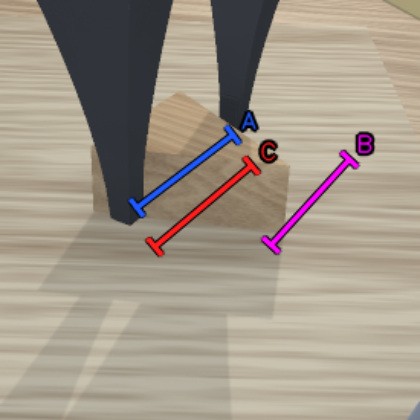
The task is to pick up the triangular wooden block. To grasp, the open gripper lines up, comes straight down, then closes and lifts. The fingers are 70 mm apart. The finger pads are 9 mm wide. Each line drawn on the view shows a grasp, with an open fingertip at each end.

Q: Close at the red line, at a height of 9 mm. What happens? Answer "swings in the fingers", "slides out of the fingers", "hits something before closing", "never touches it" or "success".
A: success
